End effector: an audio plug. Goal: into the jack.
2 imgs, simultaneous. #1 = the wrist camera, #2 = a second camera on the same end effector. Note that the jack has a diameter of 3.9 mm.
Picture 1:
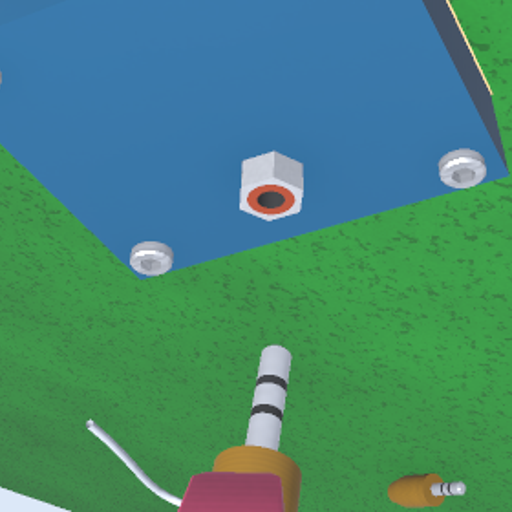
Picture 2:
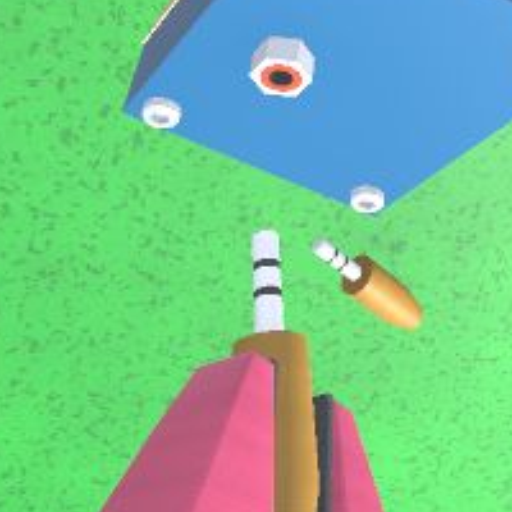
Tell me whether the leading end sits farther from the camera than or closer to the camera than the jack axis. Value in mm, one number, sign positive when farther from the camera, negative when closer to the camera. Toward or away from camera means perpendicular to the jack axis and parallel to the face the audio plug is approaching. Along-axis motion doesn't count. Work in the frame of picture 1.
-3
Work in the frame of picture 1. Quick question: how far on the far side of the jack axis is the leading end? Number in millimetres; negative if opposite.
-3
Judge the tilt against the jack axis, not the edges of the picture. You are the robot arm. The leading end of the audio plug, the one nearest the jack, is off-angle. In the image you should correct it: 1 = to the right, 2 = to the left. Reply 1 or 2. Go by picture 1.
2
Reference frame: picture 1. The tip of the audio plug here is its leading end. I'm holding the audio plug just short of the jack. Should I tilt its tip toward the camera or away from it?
Toward the camera.
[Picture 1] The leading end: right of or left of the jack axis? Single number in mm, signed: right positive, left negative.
1
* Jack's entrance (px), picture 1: [271, 199]
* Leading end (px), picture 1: [277, 351]
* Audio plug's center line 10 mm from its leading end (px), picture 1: [263, 434]
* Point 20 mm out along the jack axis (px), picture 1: [267, 335]
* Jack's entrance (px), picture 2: [280, 78]
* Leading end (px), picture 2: [265, 233]
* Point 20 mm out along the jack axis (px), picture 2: [264, 195]
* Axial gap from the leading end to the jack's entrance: 24 mm
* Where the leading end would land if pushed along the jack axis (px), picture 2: [284, 91]
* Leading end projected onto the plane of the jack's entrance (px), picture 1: [280, 186]
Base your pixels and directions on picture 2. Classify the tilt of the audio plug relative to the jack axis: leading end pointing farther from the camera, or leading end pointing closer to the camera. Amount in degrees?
Closer, 1 degree
